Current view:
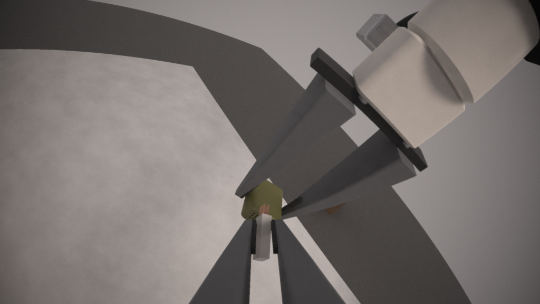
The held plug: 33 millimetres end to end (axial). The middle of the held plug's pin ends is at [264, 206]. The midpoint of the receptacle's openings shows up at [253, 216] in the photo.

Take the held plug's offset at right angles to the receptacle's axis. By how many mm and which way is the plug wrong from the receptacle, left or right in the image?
5.8 mm right
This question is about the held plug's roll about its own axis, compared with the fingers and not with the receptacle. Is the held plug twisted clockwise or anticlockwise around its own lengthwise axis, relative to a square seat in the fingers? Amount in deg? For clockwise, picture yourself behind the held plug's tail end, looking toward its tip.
Unclear from this view: probably between 49° clockwise and 6° clockwise. A closer look or another angle would help.
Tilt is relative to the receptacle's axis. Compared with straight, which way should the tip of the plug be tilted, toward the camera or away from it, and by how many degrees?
Away from the camera, 16°
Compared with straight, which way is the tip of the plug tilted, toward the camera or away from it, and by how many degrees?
Toward the camera, 16°
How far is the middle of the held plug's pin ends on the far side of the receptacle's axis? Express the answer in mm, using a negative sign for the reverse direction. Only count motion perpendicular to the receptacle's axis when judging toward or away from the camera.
-16.9
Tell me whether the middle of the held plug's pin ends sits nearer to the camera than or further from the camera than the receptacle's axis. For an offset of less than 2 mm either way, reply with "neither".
Nearer
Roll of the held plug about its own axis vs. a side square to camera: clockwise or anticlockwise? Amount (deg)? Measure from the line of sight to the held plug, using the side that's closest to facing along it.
Hard to tell from this view: probably between 44° clockwise and 1° clockwise. I'd look again from closer, or from another side.
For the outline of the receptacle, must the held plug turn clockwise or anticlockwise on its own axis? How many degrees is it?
Hard to tell from this view: probably between 16° clockwise and 27° anticlockwise. A closer look or another angle would help.
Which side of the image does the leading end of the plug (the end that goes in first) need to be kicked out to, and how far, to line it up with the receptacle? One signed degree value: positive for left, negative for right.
-5°
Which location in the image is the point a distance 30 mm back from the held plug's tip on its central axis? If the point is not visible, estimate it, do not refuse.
[261, 253]
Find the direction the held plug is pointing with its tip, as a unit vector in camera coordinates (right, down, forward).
[0.05, -0.76, 0.64]
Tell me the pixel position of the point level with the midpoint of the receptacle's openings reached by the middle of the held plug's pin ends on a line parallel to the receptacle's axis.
[265, 200]
